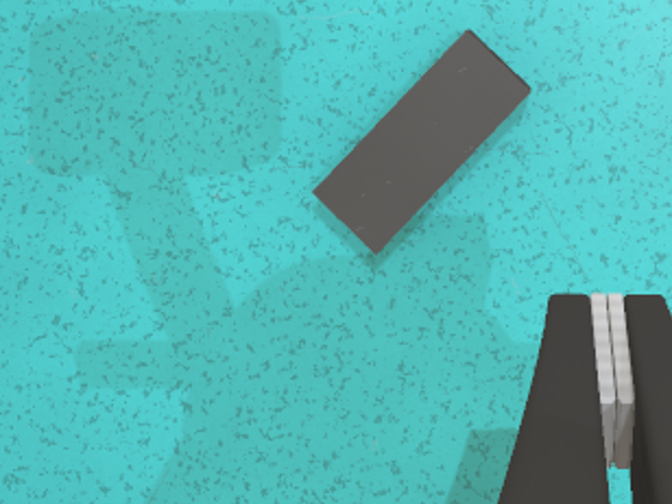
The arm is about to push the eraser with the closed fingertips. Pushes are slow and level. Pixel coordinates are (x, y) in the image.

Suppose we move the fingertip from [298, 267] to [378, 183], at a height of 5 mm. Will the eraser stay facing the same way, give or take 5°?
Yes
